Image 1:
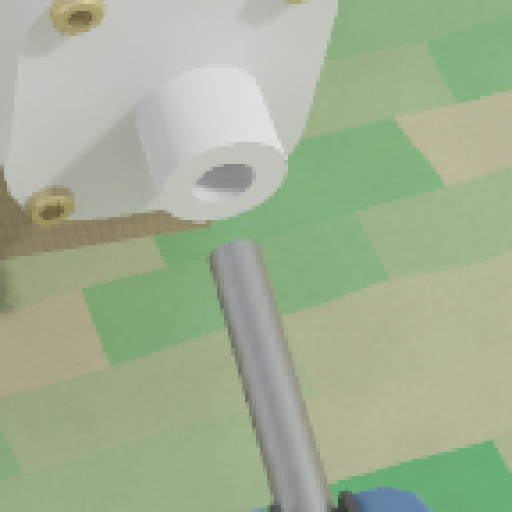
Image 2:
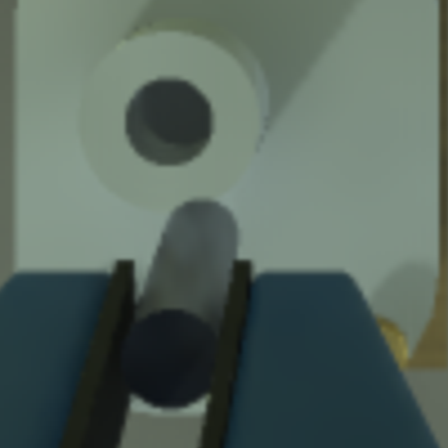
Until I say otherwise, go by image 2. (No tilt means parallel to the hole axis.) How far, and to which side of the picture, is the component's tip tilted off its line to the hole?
3° to the left
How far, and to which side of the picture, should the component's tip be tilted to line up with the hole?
3° to the right
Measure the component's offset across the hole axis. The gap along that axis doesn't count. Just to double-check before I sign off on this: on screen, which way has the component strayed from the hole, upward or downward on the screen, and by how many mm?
Downward, 6.5 mm
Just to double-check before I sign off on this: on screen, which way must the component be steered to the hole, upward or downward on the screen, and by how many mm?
Upward, 6.5 mm
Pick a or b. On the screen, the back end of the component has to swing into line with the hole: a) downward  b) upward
a
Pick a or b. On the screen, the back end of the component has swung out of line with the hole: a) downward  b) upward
b
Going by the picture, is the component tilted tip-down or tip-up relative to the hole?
tip-down
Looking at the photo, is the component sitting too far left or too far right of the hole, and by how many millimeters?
Too far right, 3.8 mm
